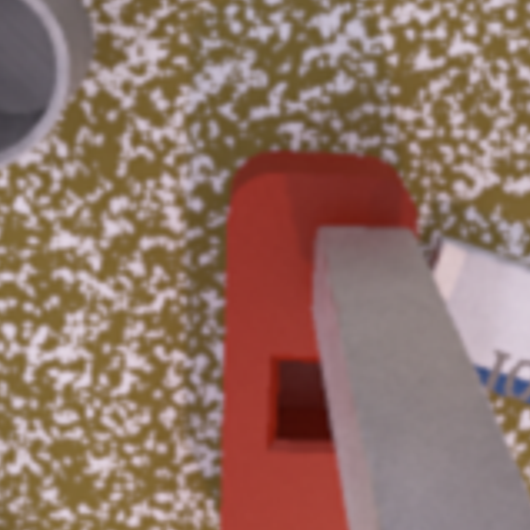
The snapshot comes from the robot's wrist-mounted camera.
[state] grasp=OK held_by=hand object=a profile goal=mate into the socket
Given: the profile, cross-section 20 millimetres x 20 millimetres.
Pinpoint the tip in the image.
(362,272)
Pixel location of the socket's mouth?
(322,406)
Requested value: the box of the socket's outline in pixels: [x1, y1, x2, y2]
[275, 363, 371, 447]
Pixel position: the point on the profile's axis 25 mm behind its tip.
(378,323)
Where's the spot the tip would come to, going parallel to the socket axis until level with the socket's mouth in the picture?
(359,262)
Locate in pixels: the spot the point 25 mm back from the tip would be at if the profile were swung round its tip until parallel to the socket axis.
(374,316)
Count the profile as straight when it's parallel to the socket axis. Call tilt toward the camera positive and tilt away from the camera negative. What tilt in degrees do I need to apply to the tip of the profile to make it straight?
-3.5°
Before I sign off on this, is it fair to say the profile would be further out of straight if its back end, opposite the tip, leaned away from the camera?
Yes
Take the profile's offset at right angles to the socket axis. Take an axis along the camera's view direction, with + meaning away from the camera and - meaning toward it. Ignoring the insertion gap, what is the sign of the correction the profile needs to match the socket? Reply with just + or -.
+
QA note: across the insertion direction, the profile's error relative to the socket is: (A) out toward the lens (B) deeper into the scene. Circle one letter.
A
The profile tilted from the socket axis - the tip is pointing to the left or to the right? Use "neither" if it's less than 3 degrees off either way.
neither
